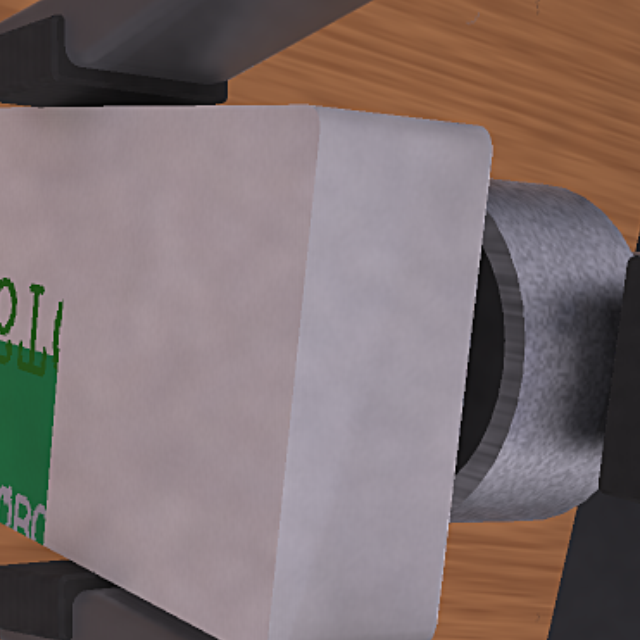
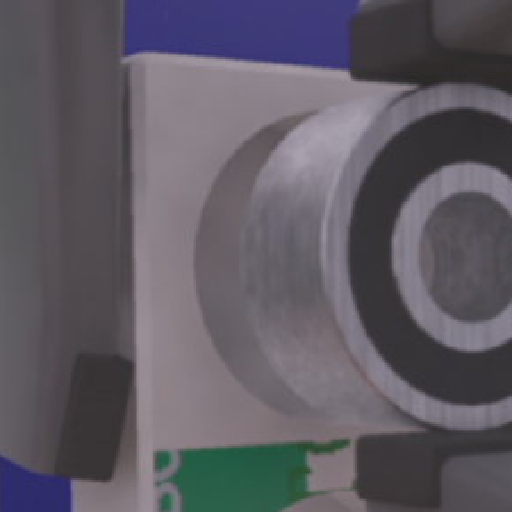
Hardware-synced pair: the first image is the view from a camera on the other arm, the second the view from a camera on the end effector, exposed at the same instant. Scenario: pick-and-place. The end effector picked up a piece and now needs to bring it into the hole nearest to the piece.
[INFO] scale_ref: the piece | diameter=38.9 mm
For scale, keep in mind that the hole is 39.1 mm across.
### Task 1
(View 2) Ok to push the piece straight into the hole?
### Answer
Yes. It's lined up and straight, so push it straight in.
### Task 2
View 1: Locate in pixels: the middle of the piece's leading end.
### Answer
(401, 348)
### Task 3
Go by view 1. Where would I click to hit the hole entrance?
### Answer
(320, 345)
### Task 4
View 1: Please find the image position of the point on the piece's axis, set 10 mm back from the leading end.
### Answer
(471, 351)
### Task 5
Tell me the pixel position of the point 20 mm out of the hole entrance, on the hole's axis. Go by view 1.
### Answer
(464, 350)
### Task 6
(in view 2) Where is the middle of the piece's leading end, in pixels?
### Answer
(383, 263)
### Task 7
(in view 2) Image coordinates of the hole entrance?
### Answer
(335, 268)
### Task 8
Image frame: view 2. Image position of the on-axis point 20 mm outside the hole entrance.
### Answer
(427, 261)
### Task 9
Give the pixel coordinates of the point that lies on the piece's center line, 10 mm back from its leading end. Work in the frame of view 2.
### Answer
(431, 260)
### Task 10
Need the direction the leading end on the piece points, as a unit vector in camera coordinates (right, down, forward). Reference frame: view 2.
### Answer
[-0.60, -0.01, 0.80]
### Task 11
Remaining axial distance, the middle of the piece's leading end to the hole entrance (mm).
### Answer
10.8 mm
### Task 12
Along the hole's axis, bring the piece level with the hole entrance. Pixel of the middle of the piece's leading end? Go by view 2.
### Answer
(335, 267)
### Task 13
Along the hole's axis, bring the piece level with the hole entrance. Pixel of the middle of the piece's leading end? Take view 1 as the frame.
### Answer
(321, 345)
